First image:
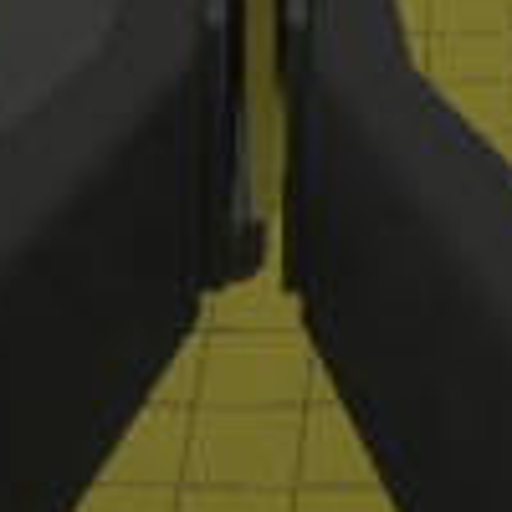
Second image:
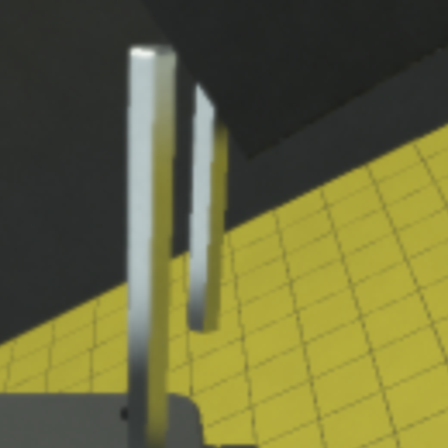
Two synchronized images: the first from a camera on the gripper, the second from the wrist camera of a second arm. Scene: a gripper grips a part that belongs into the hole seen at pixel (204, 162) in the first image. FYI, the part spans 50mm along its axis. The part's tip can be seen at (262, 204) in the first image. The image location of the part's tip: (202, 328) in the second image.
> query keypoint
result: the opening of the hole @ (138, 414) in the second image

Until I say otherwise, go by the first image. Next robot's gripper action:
Turn the part 2 deg counterclockwise, as seen from its tail end. Shift the part 5.3 mm left and 7.9 mm to the far side. Then guide it straight in.
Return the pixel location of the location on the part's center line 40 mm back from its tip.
(260, 19)
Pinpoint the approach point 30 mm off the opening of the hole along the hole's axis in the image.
(190, 32)
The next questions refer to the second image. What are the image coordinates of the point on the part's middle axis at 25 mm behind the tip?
(211, 117)
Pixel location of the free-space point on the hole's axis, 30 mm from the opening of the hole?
(141, 159)
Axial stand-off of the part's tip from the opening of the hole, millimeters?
8.2 mm
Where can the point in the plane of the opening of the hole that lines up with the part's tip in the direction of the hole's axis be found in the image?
(200, 390)
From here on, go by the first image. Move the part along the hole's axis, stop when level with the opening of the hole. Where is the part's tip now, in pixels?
(263, 232)
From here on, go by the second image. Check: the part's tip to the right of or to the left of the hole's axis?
Right
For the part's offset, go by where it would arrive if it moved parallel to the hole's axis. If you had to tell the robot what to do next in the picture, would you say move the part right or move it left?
I'd say move it left.
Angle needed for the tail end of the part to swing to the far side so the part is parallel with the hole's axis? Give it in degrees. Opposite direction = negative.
0
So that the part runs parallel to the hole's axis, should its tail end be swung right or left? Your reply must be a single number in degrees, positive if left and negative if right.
0
